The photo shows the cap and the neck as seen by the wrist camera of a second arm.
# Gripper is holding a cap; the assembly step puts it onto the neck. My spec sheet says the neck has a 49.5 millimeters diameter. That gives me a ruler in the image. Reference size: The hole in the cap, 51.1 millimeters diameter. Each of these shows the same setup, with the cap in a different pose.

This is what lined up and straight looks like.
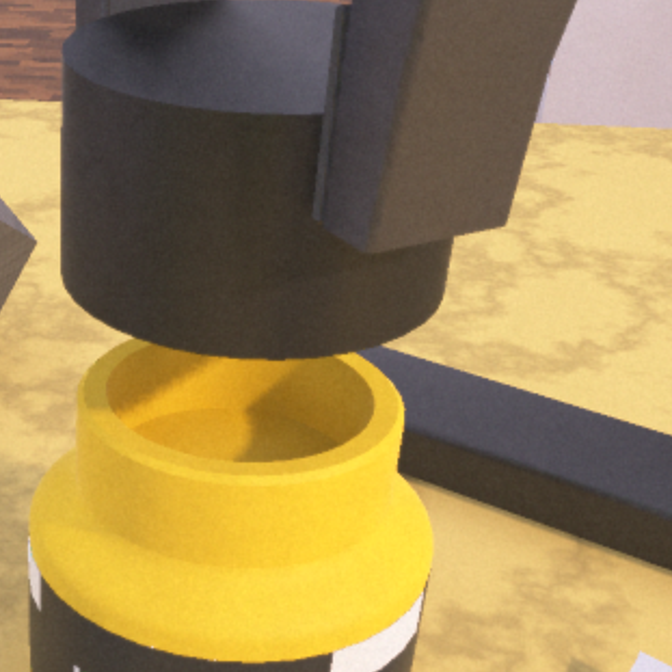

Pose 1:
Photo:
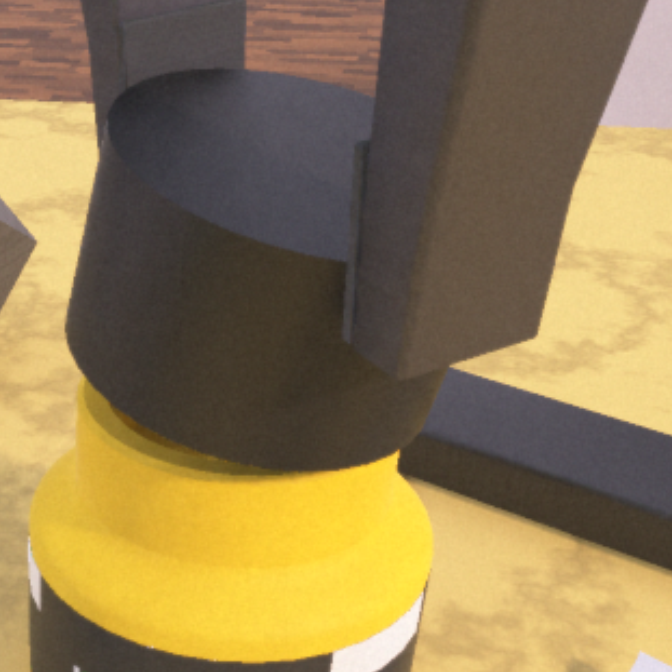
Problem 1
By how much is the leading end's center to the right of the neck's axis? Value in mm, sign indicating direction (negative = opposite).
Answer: +0.7
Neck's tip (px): (238, 392)
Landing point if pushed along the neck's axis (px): (242, 402)

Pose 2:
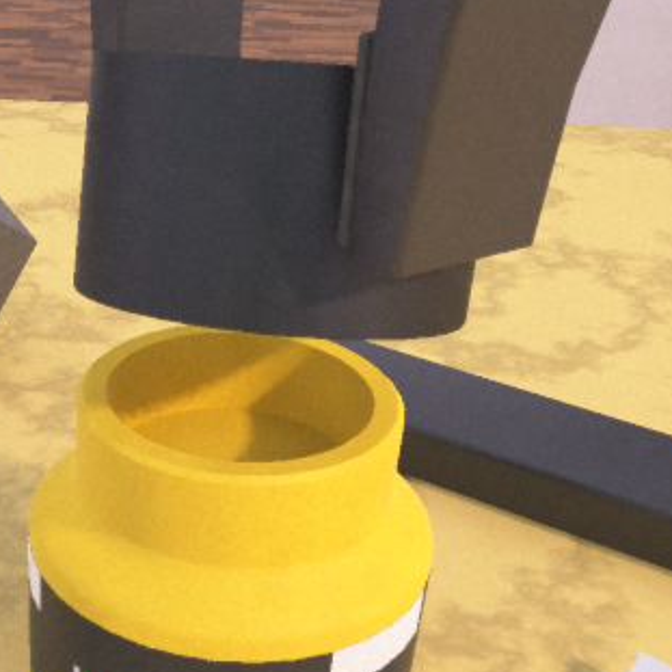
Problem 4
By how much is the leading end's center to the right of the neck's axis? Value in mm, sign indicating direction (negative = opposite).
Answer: +2.6
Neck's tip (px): (238, 392)
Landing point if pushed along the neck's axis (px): (254, 412)

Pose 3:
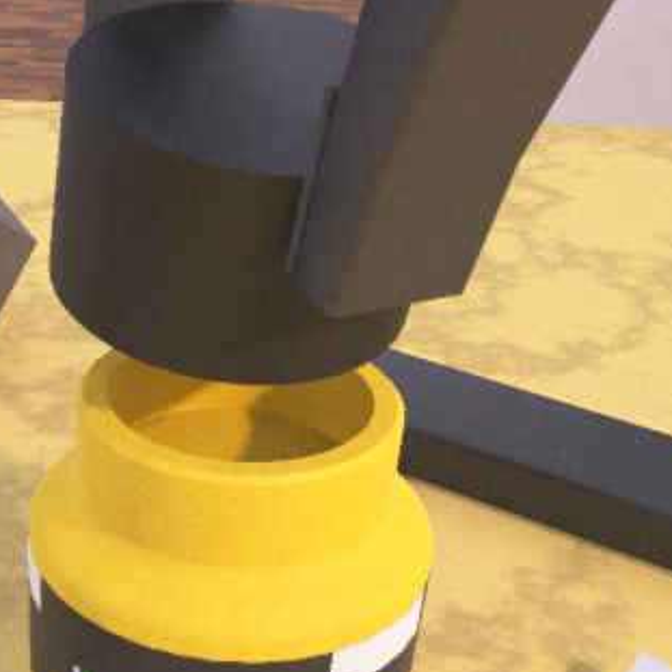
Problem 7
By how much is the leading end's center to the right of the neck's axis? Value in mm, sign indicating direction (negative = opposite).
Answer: -3.2
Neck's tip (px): (238, 392)
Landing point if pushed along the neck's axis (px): (219, 364)

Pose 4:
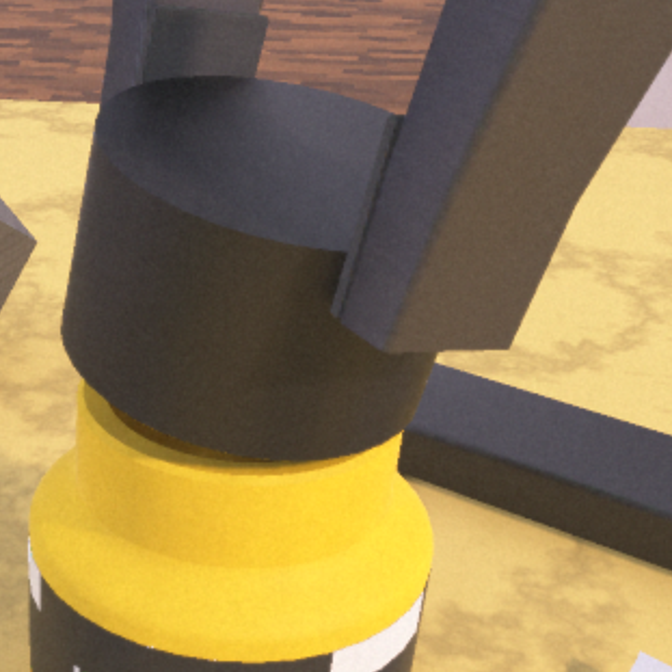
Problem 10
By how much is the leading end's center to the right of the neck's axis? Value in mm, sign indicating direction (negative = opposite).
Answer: -0.4
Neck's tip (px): (238, 392)
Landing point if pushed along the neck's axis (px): (235, 389)

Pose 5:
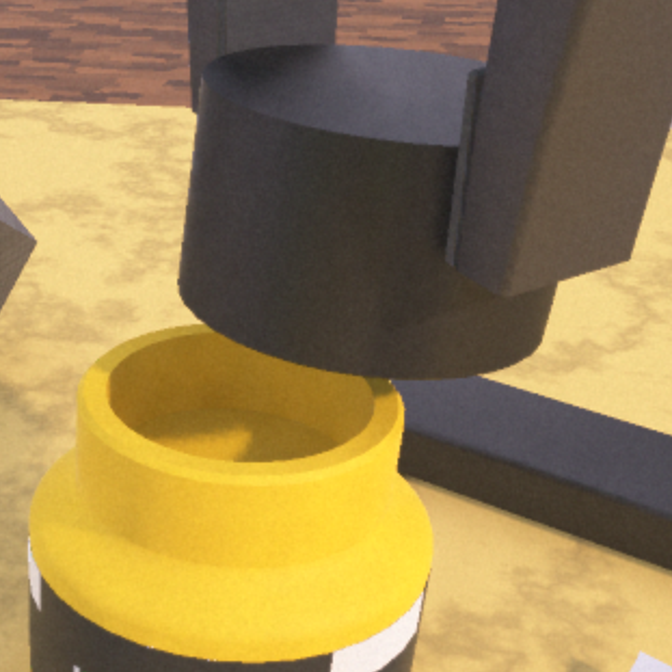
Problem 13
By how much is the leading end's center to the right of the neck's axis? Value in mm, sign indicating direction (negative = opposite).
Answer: +16.0
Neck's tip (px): (238, 392)
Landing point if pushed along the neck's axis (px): (347, 370)

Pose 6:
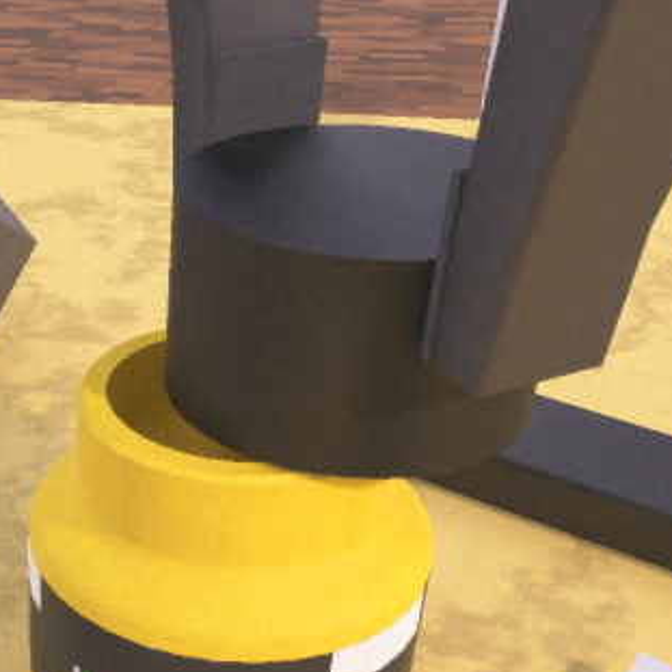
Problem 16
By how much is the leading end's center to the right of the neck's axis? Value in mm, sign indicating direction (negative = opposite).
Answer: +15.5
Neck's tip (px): (238, 392)
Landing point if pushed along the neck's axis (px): (342, 389)

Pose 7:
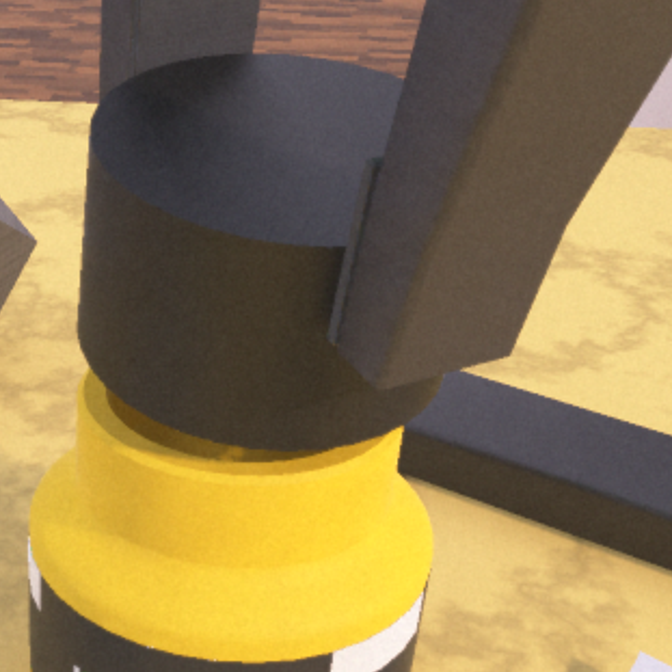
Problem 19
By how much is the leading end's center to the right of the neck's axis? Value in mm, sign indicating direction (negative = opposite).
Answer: +2.2
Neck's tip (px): (238, 392)
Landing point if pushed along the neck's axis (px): (253, 389)
